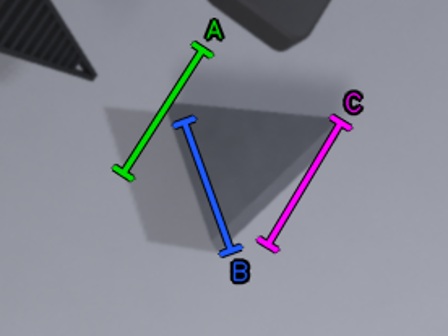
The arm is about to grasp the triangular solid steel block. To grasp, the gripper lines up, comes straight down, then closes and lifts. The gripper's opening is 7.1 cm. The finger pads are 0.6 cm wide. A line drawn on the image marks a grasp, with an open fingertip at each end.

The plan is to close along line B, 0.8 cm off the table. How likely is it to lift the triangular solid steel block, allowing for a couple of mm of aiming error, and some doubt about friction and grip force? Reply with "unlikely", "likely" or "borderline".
unlikely
